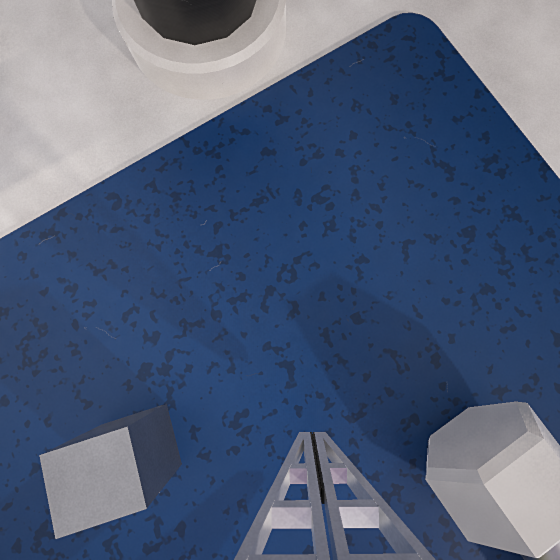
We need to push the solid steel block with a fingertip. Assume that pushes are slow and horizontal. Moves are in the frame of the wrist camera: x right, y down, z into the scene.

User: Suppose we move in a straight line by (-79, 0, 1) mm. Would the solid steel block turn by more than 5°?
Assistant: Yes

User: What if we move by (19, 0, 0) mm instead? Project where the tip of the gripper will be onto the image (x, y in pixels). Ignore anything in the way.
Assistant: (360, 437)
